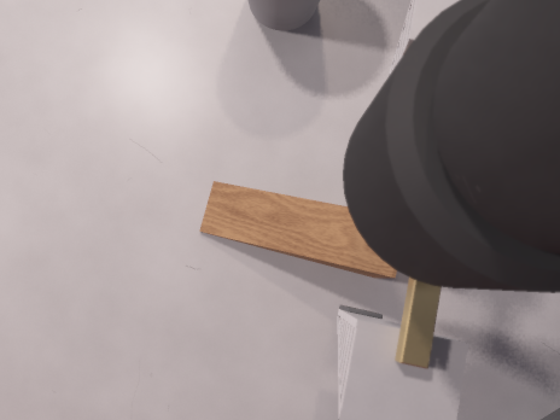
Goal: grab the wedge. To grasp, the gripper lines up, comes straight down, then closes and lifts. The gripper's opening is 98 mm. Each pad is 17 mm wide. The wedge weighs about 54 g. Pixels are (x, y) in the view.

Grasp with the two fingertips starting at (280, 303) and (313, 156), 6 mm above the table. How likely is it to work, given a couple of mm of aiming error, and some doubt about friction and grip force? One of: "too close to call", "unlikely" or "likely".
likely
